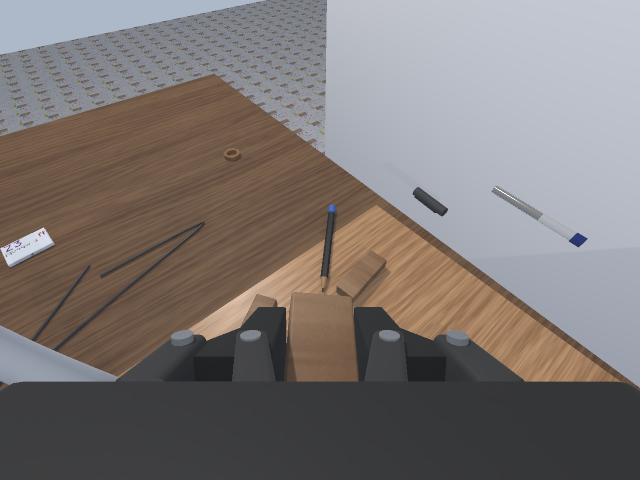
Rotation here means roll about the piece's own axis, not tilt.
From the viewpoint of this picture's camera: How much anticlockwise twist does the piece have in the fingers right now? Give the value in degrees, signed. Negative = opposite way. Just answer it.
-8
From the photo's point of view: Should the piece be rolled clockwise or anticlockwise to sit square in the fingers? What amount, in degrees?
8° anticlockwise
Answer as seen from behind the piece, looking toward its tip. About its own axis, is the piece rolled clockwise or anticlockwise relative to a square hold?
clockwise
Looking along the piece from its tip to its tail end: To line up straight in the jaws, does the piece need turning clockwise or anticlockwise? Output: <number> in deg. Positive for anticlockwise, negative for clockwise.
-8
